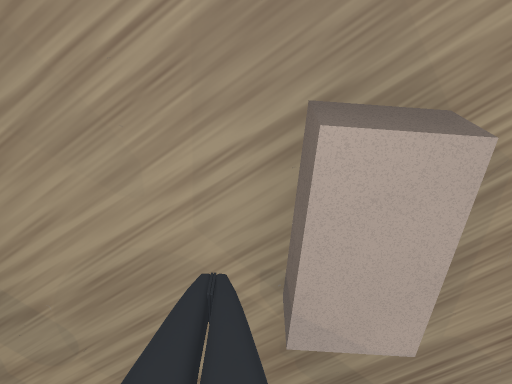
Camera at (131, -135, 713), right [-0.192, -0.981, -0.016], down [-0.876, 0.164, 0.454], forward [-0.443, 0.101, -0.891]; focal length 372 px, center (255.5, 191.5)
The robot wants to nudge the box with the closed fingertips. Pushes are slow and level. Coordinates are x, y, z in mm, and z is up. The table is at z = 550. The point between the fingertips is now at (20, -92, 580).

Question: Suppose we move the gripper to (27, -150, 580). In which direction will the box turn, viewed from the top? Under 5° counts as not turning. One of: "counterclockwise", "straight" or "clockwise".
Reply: straight

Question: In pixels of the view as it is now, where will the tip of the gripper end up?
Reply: (340, 256)

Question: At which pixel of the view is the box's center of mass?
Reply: (364, 235)

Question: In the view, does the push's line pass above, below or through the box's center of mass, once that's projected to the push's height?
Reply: Through it

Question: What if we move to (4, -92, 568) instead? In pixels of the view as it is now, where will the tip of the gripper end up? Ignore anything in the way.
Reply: (224, 294)

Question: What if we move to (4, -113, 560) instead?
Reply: (265, 277)

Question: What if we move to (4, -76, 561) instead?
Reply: (197, 289)
